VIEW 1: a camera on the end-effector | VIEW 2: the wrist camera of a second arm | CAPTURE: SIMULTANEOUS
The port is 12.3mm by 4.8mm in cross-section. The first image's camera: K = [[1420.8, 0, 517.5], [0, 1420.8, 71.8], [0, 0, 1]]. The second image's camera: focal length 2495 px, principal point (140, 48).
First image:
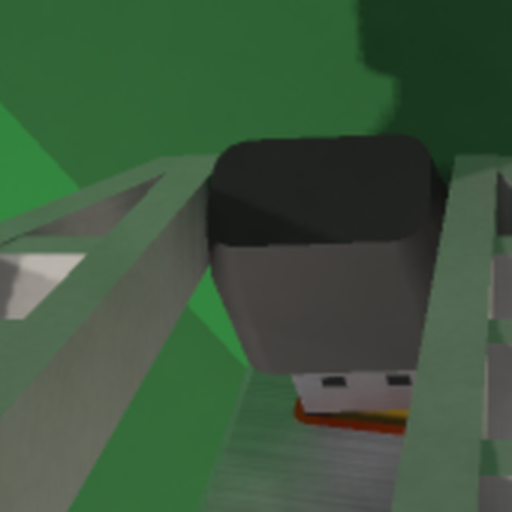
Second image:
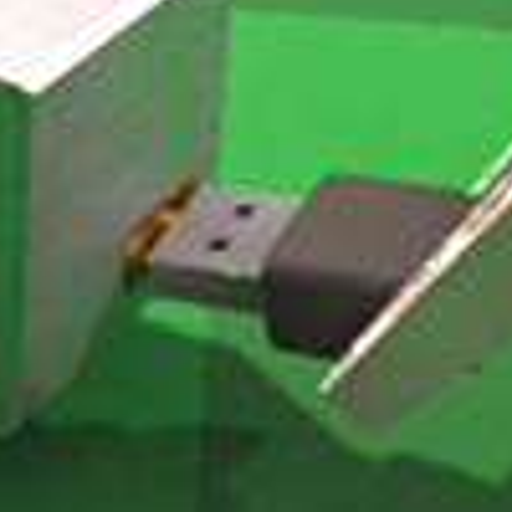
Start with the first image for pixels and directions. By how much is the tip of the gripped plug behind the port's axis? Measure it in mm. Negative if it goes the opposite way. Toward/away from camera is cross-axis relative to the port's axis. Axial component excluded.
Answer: 0.0
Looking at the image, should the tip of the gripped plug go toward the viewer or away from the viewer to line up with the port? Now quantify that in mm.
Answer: 0.0 mm
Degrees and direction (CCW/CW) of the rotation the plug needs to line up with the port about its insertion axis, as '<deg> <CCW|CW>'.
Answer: 8.8 CW
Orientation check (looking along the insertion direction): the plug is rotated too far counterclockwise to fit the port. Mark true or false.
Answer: True
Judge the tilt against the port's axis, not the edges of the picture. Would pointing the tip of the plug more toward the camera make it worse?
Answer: No
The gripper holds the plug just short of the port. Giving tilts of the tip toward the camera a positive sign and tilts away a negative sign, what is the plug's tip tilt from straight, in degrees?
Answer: -8.1°
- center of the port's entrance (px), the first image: (379, 399)
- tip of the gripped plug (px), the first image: (377, 387)
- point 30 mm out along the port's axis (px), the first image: (341, 155)
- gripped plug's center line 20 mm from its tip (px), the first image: (341, 265)
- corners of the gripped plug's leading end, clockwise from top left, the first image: (309, 365), (448, 361), (446, 409), (304, 414)
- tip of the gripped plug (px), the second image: (177, 239)
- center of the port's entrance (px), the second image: (160, 234)
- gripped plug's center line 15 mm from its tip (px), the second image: (331, 264)
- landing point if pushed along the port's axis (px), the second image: (160, 234)
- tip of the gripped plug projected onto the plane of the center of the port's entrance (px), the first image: (378, 399)
